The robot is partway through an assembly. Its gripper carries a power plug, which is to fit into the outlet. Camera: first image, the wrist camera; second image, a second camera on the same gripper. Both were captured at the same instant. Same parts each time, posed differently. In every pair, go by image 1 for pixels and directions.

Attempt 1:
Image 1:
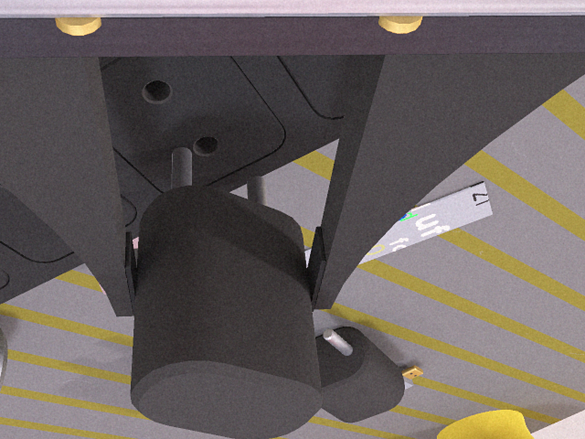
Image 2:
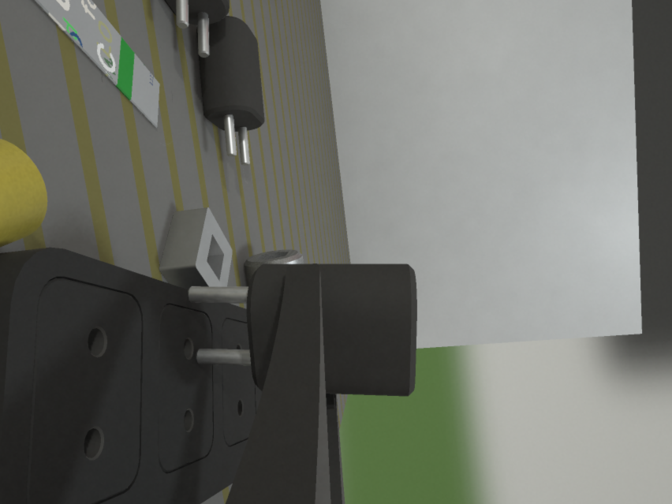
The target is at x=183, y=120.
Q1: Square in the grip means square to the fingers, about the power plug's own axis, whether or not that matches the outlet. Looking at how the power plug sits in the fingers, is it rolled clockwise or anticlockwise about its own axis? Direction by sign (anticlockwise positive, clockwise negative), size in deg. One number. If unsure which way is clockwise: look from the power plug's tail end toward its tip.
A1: -28.1

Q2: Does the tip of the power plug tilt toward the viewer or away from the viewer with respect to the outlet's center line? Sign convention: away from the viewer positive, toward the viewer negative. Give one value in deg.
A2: 2.7

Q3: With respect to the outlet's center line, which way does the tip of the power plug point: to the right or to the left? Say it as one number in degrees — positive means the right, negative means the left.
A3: 5.8

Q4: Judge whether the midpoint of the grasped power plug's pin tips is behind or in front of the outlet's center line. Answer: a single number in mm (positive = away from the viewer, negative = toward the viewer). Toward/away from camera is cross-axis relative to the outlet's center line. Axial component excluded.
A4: 14.3

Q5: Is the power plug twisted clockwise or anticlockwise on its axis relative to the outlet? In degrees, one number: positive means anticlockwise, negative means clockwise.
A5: 30.5
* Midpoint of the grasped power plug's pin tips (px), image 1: x=219, y=167
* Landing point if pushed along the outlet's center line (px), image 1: x=219, y=162

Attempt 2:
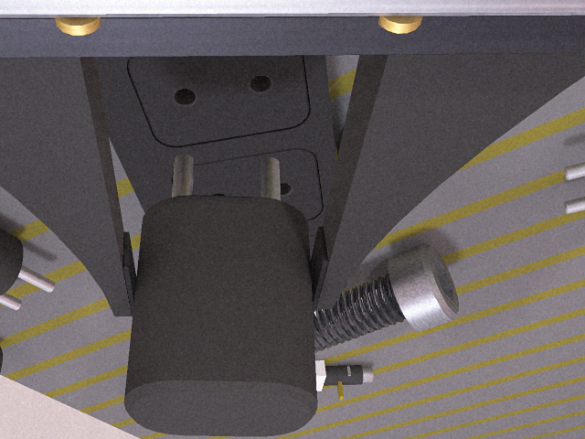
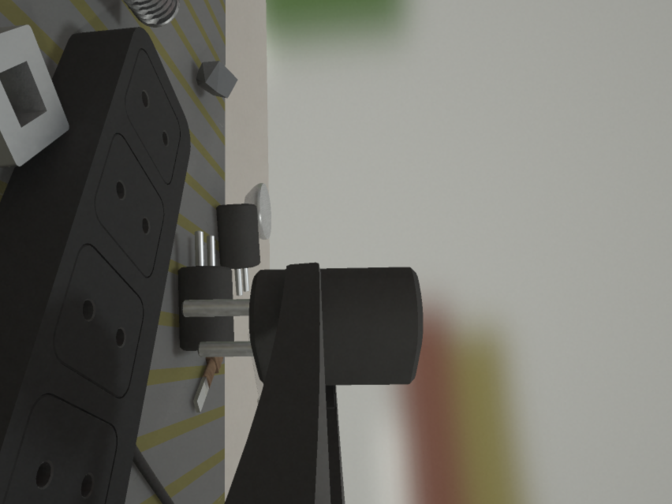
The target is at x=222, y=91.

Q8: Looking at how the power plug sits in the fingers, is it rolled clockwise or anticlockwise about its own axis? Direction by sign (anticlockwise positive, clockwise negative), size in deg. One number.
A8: 0.0

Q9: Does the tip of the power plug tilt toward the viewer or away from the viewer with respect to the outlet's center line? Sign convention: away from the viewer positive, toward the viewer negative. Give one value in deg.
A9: -0.8

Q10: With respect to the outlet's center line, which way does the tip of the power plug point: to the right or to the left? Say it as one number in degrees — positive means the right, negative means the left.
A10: 3.7

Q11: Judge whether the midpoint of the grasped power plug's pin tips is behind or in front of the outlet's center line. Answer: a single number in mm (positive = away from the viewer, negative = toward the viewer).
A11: -3.0

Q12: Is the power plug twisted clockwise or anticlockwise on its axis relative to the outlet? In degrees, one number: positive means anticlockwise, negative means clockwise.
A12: -12.3
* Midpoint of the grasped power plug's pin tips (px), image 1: x=227, y=160
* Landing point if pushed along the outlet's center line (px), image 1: x=222, y=82
